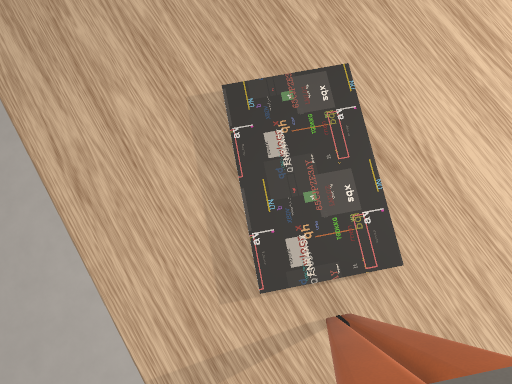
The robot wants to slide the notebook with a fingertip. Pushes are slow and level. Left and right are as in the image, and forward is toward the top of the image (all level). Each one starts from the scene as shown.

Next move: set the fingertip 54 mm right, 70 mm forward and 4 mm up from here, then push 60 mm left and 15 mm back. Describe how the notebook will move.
It slides, and turns clockwise by about 25° (seen from above).

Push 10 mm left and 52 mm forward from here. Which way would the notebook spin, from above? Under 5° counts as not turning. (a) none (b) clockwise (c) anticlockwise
a

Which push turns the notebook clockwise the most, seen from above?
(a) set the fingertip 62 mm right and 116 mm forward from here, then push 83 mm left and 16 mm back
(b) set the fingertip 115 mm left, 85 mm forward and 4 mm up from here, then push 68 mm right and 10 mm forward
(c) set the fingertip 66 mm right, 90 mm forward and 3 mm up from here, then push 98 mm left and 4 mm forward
(c)

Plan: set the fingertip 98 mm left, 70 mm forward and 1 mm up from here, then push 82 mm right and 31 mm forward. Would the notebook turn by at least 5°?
No.

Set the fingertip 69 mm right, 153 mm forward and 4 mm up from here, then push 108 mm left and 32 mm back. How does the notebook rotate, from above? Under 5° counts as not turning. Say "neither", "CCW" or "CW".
CCW

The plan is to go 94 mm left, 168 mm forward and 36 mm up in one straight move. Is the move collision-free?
No.
